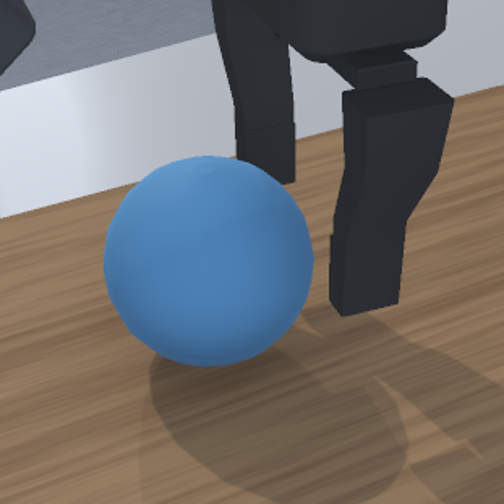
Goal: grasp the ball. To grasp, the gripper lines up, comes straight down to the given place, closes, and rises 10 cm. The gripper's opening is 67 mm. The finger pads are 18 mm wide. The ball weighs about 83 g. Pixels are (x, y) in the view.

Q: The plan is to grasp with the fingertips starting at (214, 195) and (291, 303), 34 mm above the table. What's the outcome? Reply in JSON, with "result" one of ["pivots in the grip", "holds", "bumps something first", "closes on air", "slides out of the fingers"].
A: {"result": "holds"}
